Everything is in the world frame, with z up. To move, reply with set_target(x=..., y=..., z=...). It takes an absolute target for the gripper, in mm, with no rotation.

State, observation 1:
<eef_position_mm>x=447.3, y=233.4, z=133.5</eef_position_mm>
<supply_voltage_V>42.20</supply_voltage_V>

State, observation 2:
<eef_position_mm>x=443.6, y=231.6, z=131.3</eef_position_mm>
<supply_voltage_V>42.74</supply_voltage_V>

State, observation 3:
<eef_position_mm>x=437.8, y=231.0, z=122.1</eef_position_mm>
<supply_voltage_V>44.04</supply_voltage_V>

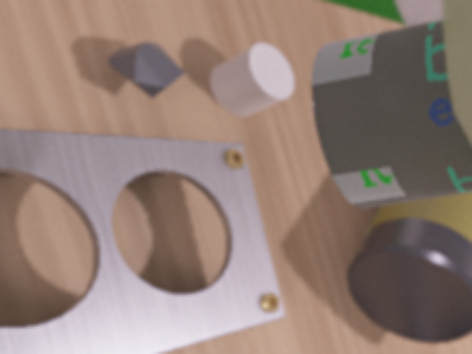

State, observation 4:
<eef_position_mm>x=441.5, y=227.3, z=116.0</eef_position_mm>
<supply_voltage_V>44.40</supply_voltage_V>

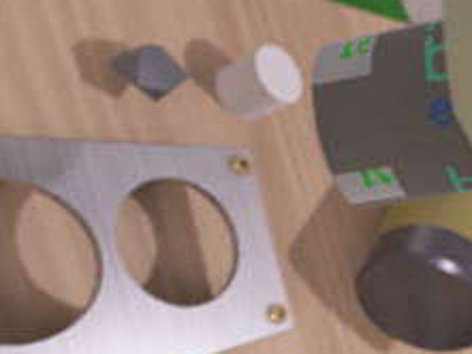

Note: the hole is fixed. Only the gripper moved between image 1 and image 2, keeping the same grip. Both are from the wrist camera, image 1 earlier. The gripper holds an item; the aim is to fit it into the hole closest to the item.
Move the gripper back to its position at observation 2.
set_target(x=443.6, y=231.6, z=131.3)
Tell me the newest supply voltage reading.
44.40 V
